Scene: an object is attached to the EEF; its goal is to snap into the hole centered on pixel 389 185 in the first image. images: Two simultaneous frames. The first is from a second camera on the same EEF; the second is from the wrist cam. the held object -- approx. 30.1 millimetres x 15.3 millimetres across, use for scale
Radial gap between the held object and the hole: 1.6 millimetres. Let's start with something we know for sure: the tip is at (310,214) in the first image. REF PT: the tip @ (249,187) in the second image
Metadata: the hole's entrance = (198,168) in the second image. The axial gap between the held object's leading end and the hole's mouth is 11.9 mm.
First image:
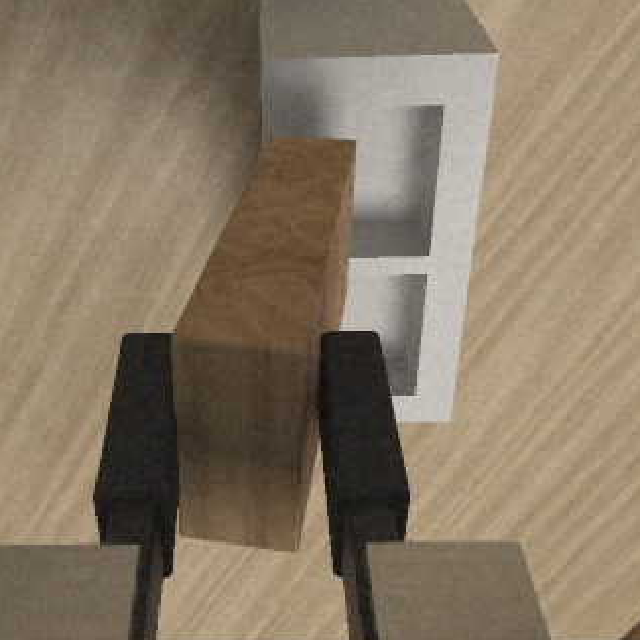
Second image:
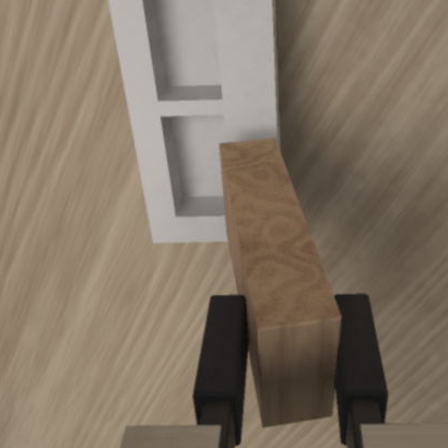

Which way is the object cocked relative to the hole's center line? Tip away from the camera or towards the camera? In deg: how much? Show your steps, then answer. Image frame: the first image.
Tip at (310,214)
50 mm back along its center line: (264,362)
If it were straight, that would be at (331,395)
The difference has a component of 39.2 px towards the camera
At about 5.61 px/mm, that's 39.2 / 5.61 = 7.0 mm
Its rear end leans asin(7.0 / 50) = 8° that way, so its tip points away from the camera
Final answer: 8° away
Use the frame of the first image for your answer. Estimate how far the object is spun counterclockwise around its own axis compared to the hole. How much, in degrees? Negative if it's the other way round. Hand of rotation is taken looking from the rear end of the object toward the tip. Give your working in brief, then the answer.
Across its tip, its midline runs from (269,211) to (351,217)
Matched to the hole, that would run from (269,212) to (352,217)
So it's rolled about 1° clockwise
Final answer: -1
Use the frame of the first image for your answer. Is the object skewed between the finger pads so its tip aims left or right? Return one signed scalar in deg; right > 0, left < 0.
11
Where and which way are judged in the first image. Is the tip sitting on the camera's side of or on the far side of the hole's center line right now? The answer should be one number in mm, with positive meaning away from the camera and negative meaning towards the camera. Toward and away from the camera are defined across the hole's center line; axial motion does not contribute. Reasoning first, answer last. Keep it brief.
The first image: tip at (310,214), hole at (389,185)
The second image: tip at (249,187), hole at (198,168)
Let g be the gap along the axis, d the offset away from the first image's camera, and s the offset to the right in the first image
s ≈ -15.5 mm
In the first image it looks 1.2 mm out along the axis: 0.49 g + 0.87 d + 0.08 s = 1.2
In the second image it looks 0.7 mm out along the axis: 0.44 g - 0.75 d + 0.49 s = 0.7
Solving: g = 12.1 mm, d = -4.0 mm
Final answer: -4.0
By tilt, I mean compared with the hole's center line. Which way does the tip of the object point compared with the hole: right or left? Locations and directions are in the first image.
Right
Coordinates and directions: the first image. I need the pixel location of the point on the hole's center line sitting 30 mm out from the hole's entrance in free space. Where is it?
(412,270)
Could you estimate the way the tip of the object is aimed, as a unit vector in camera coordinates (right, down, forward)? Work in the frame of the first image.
[0.19, -0.47, 0.86]
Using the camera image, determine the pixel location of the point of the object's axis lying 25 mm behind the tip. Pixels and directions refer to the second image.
(263,239)
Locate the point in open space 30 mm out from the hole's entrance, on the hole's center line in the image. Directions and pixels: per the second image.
(183,217)
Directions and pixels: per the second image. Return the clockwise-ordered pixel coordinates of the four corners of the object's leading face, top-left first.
(218,142), (274,137), (276,226), (226,232)
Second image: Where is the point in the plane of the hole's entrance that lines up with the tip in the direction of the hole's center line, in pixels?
(251,169)
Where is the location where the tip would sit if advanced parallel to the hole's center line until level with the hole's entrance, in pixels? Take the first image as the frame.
(306,184)
